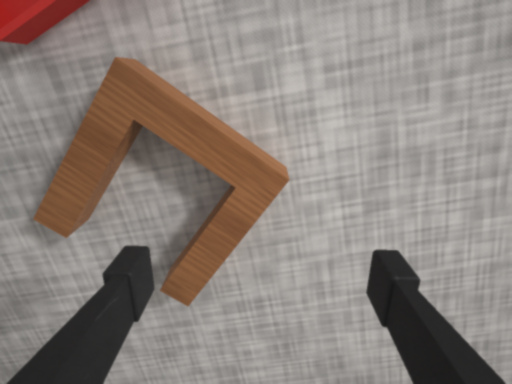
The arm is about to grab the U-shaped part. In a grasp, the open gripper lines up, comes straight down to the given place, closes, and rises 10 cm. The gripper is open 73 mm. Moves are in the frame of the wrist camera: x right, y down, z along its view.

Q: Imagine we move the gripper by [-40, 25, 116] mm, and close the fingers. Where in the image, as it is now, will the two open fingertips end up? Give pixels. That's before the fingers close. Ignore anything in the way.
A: [150, 263] and [253, 265]

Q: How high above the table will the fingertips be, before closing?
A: 15 mm

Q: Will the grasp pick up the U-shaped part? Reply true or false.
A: true

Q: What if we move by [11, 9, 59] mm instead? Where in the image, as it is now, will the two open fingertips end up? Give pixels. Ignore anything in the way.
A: [209, 258] and [348, 260]

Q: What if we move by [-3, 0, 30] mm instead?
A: [168, 251] and [336, 254]
